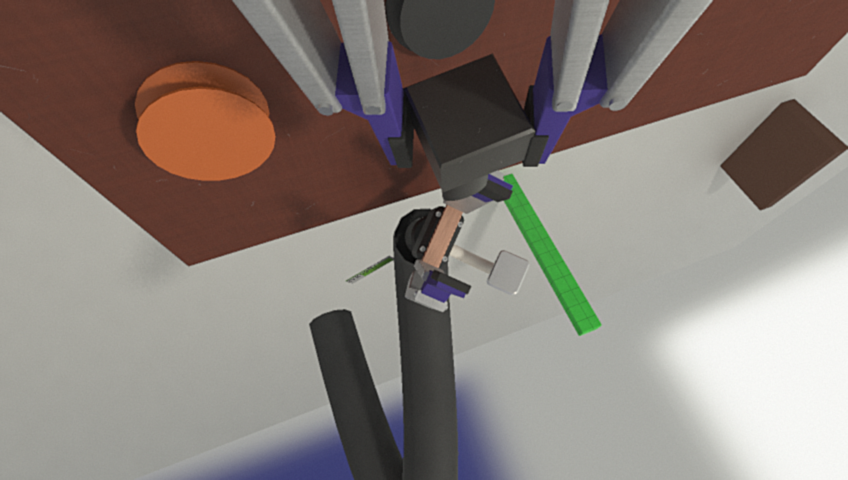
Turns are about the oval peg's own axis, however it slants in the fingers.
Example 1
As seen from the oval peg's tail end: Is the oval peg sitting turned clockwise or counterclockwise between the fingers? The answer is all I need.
Counterclockwise
